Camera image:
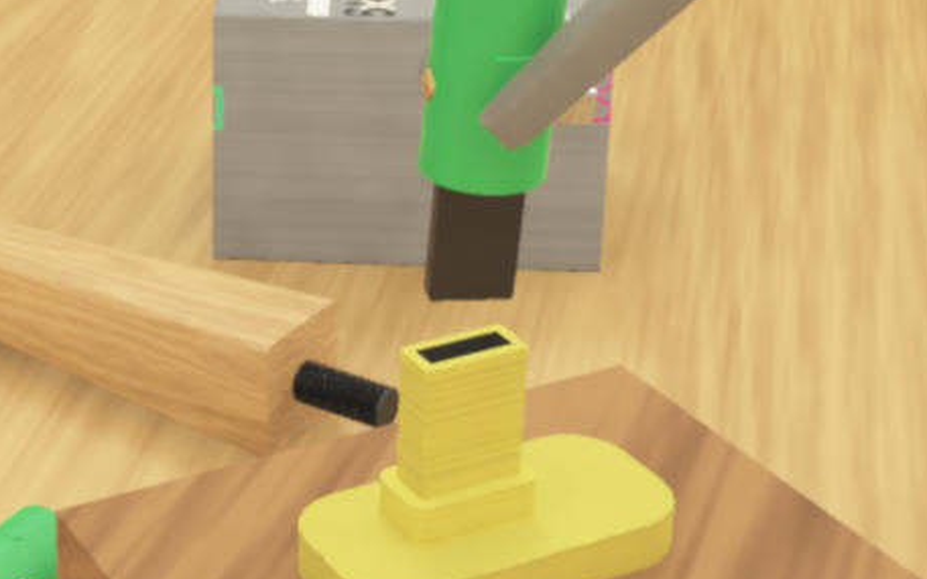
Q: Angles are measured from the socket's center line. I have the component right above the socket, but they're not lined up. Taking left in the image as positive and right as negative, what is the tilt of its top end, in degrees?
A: -3°

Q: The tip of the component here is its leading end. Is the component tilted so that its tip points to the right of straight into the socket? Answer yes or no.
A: no

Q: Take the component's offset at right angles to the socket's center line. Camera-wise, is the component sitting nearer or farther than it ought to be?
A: nearer

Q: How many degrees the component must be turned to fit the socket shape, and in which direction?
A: 18° counterclockwise

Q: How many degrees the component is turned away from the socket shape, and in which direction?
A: 18° clockwise

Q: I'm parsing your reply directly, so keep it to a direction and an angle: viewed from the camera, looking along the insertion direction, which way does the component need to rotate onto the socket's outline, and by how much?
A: counterclockwise 18°

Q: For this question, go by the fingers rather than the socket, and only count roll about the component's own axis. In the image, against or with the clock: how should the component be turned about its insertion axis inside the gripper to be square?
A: against the clock

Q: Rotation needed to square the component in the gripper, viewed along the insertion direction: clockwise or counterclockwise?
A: Counterclockwise

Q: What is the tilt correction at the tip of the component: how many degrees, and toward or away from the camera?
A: 2° toward the camera

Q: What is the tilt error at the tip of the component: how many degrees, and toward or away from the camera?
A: 2° away from the camera
